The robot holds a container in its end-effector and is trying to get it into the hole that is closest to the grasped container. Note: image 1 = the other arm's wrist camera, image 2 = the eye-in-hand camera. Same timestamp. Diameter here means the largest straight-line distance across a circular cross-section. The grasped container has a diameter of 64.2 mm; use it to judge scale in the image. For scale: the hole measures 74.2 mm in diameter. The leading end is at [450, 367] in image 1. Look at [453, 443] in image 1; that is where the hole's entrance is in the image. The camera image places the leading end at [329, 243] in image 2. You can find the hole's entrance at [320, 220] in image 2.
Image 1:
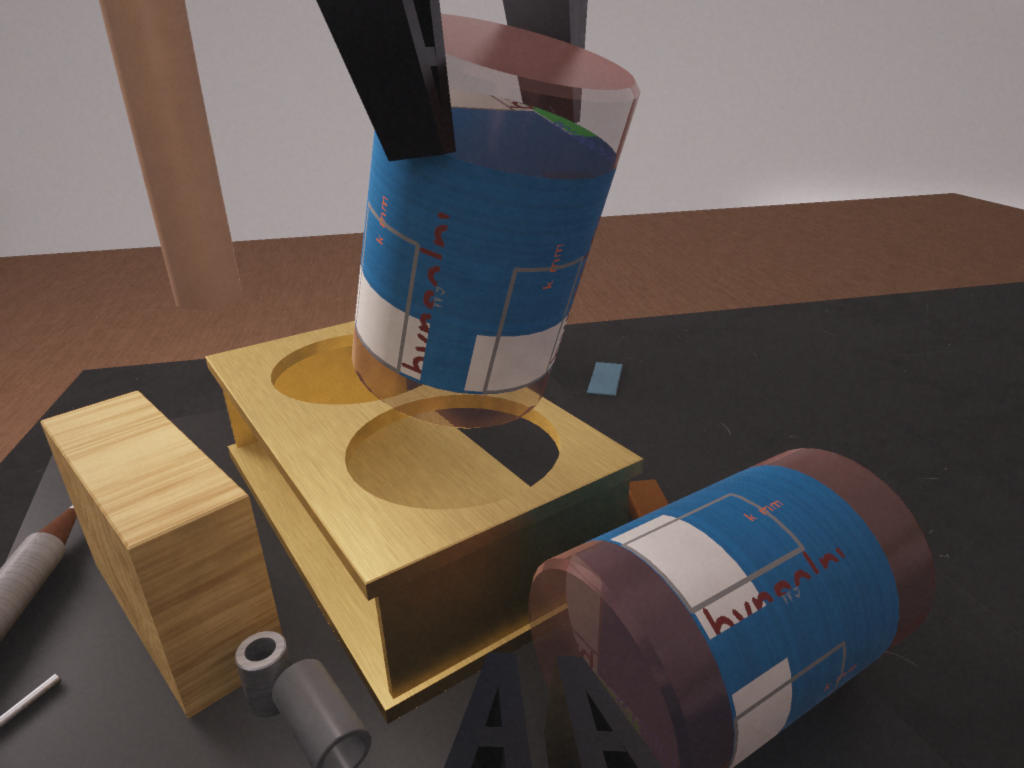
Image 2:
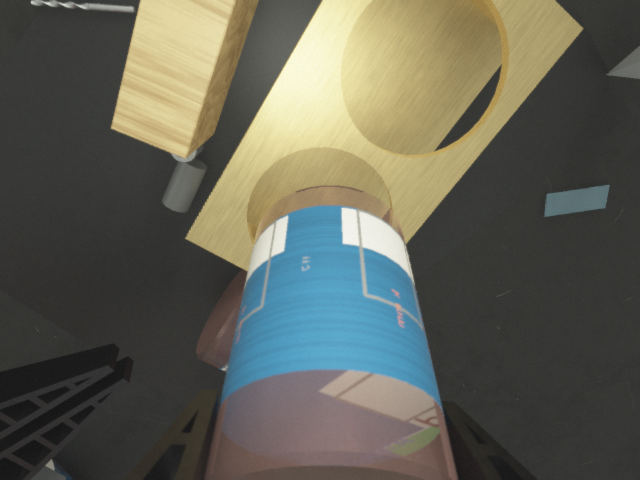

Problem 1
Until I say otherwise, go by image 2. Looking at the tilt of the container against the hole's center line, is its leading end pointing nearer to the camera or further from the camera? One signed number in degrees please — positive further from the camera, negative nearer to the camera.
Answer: -16.0
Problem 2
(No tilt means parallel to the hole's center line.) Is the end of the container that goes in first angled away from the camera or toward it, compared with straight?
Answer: toward
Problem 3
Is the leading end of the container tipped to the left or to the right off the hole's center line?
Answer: right
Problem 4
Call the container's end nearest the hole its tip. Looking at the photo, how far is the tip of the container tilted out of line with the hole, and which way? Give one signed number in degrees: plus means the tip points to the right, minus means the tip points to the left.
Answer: 6.6°
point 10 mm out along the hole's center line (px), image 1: [452, 418]
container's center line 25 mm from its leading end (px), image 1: [463, 303]
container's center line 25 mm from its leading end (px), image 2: [329, 286]
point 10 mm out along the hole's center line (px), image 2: [321, 228]
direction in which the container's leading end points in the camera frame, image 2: [0.02, -0.67, 0.75]
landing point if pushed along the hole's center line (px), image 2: [324, 219]
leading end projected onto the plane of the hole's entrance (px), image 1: [455, 440]
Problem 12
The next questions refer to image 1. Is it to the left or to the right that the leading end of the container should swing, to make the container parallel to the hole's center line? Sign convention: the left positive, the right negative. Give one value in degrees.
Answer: -12.8
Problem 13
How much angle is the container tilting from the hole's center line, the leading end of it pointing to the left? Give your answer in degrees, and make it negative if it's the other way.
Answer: 12.8
